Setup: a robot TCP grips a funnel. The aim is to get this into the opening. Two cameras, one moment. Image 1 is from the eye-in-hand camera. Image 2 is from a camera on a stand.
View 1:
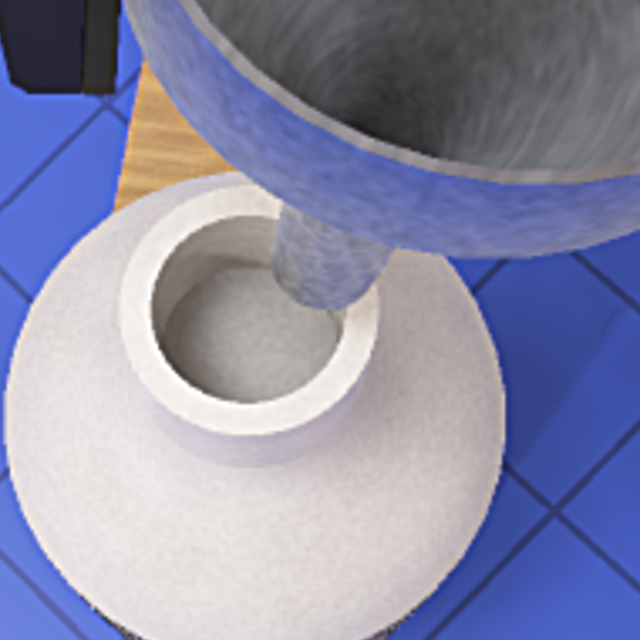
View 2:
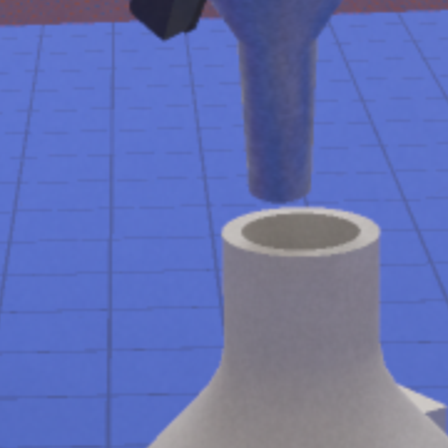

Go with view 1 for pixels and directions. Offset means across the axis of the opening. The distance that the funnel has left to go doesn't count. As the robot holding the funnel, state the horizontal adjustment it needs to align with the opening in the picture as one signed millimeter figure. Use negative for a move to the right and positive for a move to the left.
+6.7 mm
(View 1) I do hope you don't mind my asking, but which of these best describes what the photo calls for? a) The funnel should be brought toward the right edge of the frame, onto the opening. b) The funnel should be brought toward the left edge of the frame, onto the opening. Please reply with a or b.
b
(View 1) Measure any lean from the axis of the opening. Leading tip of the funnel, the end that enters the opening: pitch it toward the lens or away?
Away
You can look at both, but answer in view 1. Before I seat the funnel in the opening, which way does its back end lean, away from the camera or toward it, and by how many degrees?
Away from the camera, by 7.1 degrees.
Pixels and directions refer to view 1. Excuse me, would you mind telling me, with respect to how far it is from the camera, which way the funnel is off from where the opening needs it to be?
Too far from the camera
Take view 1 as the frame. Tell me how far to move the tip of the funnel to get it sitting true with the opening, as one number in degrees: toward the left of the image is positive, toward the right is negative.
-7.2°
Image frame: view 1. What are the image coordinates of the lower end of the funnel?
(323, 261)
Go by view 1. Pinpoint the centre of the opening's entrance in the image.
(247, 308)
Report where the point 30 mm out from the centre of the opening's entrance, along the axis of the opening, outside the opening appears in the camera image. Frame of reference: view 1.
(245, 210)
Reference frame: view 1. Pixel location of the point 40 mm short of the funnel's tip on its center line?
(421, 32)
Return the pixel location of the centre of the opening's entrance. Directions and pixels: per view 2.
(300, 231)
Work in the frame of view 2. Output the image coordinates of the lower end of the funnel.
(279, 188)
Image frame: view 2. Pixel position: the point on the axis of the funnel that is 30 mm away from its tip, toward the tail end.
(276, 7)
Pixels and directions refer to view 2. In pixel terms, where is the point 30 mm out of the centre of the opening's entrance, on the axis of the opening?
(298, 45)
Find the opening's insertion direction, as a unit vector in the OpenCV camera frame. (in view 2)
[0.05, 0.96, 0.27]
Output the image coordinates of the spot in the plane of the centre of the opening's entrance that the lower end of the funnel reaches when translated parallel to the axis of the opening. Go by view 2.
(280, 244)
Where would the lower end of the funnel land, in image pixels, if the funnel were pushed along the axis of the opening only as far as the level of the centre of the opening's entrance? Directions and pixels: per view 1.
(320, 288)
